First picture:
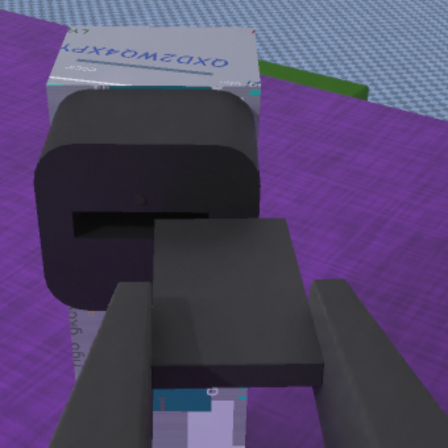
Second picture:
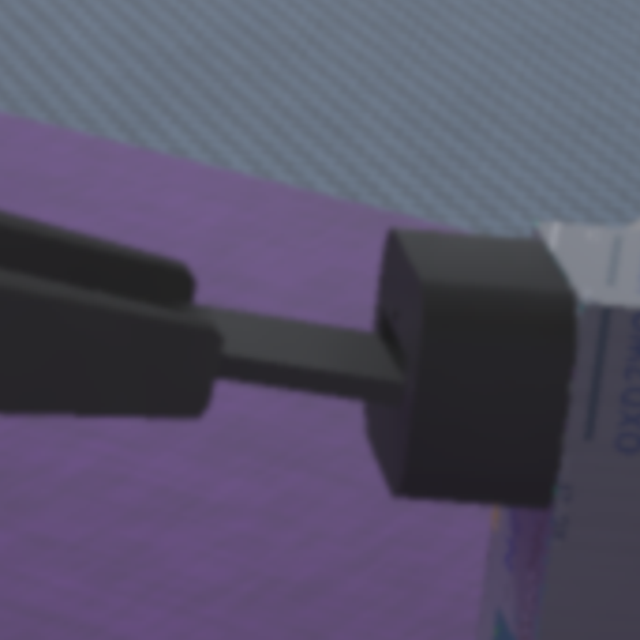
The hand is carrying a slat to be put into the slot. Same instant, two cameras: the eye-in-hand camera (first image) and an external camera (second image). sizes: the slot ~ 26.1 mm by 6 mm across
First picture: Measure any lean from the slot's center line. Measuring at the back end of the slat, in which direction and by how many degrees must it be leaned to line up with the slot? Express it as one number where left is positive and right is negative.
+2.3°
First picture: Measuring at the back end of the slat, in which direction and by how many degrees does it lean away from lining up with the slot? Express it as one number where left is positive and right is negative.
-2.3°
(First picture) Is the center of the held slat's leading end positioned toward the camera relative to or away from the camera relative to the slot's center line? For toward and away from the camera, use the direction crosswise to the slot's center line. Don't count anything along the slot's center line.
toward
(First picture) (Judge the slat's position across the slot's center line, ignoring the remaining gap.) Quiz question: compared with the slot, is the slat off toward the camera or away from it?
Toward it
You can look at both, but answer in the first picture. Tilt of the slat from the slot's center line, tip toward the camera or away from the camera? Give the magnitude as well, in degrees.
away, 5.4°
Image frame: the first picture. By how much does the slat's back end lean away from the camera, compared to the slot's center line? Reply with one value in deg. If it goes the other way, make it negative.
-5.4
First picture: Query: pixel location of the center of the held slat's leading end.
(220, 228)
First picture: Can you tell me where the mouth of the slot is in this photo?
(140, 225)
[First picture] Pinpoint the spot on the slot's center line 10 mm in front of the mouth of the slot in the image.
(137, 253)
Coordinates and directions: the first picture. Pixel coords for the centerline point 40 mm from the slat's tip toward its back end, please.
(234, 346)
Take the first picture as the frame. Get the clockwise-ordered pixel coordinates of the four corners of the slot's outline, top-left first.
(71, 211), (208, 212), (208, 239), (74, 238)
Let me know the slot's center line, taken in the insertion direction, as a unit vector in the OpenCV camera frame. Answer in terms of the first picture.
[0.02, -0.57, 0.82]
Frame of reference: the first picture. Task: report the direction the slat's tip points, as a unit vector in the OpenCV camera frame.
[-0.03, -0.49, 0.87]
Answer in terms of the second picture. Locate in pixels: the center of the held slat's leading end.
(388, 369)
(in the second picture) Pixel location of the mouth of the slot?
(392, 348)
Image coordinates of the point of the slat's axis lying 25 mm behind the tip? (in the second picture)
(240, 346)
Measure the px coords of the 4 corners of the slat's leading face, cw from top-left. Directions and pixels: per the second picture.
(376, 331), (406, 382), (401, 408), (371, 356)
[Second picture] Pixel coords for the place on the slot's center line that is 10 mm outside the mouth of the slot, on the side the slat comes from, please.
(333, 343)
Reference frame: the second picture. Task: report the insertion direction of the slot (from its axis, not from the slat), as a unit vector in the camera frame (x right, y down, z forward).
[1.00, 0.08, 0.05]
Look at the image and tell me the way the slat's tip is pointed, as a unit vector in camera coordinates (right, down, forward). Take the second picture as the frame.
[0.98, 0.16, 0.12]
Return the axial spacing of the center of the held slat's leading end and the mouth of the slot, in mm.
3.1 mm
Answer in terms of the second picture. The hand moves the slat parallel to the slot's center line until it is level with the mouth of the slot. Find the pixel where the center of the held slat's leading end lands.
(407, 370)
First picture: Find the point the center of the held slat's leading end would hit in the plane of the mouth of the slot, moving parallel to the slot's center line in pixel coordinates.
(219, 220)
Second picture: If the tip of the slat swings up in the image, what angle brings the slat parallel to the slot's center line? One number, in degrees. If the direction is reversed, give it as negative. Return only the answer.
4.1
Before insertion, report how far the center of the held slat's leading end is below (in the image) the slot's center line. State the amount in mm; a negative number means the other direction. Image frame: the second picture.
3.5
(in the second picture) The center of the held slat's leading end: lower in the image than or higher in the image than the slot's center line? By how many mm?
lower, 3.5 mm
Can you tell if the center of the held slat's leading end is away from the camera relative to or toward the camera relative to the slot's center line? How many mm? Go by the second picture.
toward, 14.8 mm
